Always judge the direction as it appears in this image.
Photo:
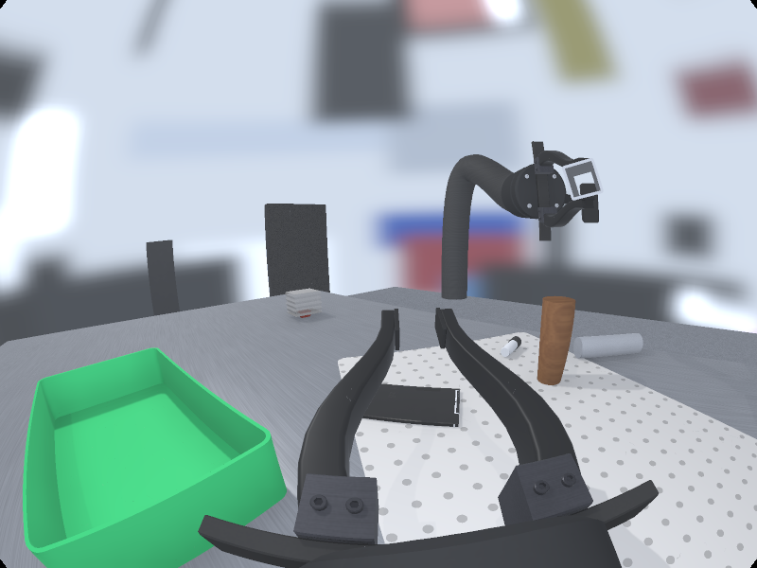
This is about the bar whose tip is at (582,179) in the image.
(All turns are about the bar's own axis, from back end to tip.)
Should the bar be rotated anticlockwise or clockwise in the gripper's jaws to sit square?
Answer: Clockwise
